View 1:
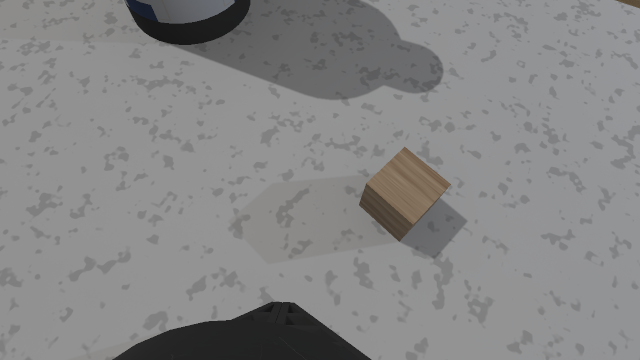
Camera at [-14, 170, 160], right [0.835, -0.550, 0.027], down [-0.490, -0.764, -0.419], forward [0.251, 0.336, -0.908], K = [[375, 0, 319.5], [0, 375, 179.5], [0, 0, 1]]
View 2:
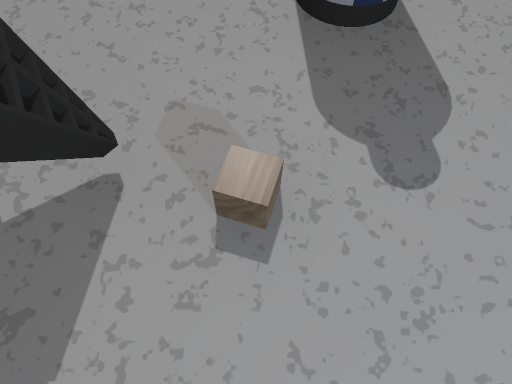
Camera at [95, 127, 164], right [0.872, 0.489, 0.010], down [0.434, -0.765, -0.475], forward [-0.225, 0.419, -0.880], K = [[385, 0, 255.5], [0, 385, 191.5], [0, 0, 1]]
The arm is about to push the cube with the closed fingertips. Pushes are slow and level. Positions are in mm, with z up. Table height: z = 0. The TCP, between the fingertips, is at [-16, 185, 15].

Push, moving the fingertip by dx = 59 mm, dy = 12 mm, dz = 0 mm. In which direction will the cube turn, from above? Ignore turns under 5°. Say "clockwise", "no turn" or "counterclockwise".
no turn

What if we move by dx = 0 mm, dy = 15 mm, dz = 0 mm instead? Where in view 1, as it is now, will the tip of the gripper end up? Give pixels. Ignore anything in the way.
[262, 280]

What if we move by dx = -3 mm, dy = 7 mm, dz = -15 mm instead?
[268, 308]

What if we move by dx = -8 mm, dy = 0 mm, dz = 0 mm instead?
[263, 328]

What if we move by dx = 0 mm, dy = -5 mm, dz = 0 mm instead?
[290, 328]

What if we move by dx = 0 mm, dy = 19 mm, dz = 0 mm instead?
[256, 270]

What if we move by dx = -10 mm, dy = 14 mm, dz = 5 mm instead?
[235, 294]
